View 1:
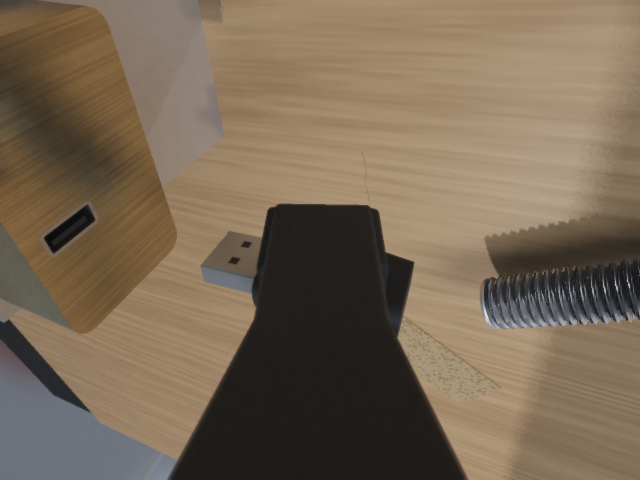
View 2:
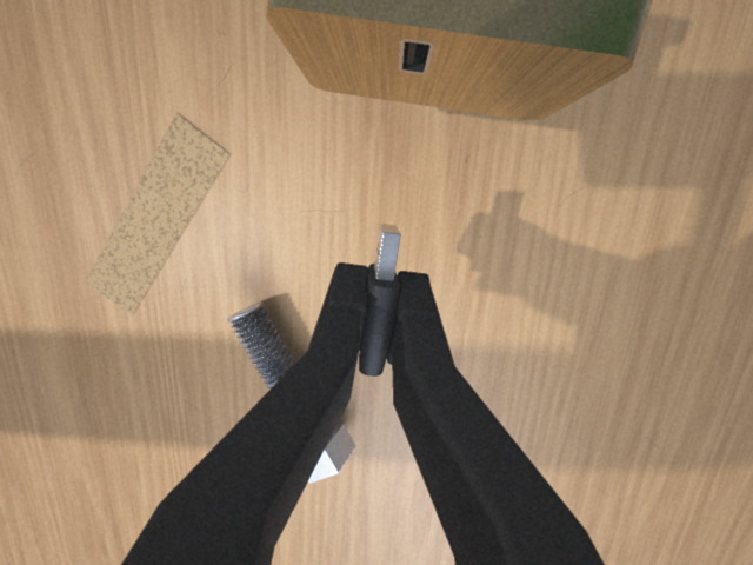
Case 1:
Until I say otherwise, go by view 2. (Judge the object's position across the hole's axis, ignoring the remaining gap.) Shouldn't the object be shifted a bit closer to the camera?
Yes

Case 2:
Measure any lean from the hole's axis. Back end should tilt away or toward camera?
toward
